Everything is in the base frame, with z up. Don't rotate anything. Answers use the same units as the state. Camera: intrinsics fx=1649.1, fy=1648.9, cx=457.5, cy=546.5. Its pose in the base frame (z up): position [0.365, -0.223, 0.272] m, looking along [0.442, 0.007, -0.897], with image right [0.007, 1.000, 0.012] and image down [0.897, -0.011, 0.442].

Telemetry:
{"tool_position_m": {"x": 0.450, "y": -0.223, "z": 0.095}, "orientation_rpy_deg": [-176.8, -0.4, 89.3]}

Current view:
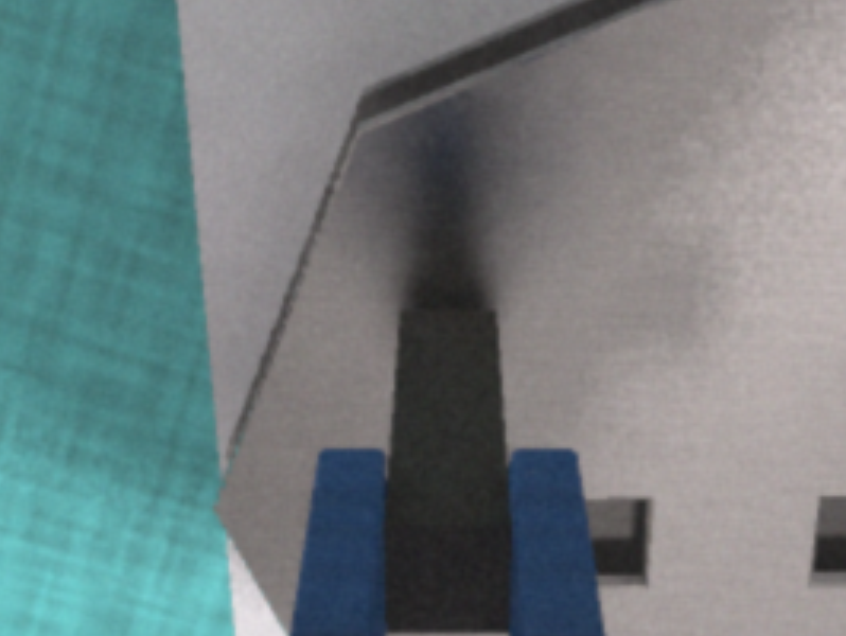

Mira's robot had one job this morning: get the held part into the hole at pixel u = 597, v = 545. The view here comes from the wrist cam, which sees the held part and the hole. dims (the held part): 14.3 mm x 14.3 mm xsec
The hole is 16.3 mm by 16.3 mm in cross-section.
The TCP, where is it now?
{"x": 0.450, "y": -0.223, "z": 0.095}
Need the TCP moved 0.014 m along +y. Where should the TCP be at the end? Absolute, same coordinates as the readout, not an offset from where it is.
{"x": 0.450, "y": -0.209, "z": 0.095}
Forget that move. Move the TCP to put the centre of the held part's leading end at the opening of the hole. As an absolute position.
{"x": 0.485, "y": -0.199, "z": 0.089}
